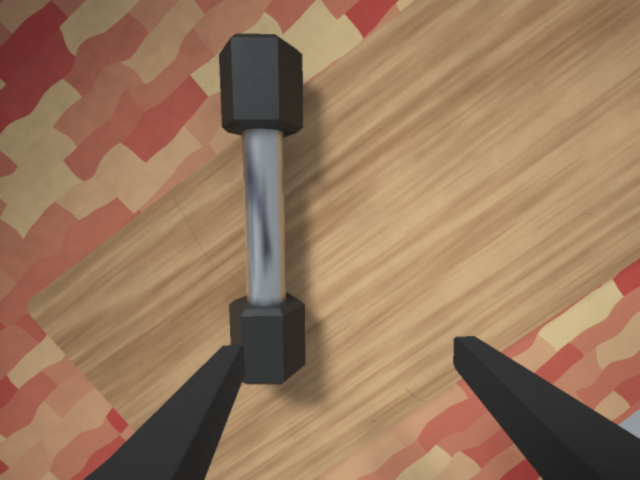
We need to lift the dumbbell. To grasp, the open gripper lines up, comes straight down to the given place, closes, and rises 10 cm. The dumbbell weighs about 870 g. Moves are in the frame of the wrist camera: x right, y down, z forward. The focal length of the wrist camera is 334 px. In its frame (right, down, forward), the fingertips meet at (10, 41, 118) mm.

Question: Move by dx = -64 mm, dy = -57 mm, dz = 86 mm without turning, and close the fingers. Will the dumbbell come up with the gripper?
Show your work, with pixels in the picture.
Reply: Open fingertips: (171, 215) and (292, 211)
Their height above the table: 16 mm
Way in: clear.
The fingers overlap it by 16 mm from their tips.
Width at the pads: 24 mm
Once gripped, the pads press on it head-on.
Weight: about 870 g
Center of mass: (264, 218), 3 mm horizontally from the middle of where it's gripped
The pads can hold that.
Answer: Yes

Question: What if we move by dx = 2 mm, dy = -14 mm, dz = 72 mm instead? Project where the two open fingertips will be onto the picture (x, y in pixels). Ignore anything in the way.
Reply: (277, 289) and (406, 284)

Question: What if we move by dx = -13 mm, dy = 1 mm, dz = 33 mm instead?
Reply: (232, 334) and (395, 328)

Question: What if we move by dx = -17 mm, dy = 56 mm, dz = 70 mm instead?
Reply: (242, 414) and (374, 409)

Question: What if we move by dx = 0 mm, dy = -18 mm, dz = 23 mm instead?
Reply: (256, 295) and (431, 289)

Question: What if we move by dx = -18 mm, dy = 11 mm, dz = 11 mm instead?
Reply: (204, 376) and (396, 368)

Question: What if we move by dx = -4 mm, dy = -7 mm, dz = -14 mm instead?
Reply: (221, 353) and (459, 344)

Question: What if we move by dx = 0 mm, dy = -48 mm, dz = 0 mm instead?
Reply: (244, 222) and (453, 215)

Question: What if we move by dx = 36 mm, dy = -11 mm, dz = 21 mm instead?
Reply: (342, 313) and (519, 307)
